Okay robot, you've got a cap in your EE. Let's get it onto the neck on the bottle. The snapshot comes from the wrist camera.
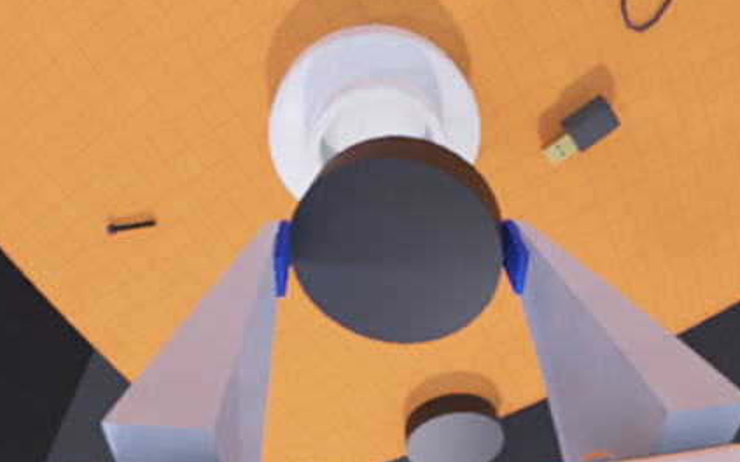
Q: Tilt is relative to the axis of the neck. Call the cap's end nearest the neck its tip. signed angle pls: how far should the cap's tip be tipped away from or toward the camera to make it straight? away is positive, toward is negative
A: -3°
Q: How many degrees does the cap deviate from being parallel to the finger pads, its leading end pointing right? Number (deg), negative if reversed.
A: +14
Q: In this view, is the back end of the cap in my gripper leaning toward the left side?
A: Yes
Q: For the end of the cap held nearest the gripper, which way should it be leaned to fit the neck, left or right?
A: right
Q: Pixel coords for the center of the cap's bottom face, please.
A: x=401, y=229
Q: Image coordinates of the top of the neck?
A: x=377, y=154
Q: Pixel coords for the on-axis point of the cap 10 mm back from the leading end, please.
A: x=395, y=249
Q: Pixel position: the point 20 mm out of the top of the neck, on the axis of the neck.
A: x=380, y=179
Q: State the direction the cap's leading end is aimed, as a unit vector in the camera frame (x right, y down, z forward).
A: [0.24, -0.51, 0.83]
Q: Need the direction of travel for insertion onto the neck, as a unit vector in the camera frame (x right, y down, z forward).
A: [0.00, -0.53, 0.85]
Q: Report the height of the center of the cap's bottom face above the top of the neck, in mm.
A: 50.6 mm
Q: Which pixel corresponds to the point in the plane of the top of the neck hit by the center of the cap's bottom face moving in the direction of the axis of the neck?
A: x=388, y=153
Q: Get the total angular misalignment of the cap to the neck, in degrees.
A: 14 deg
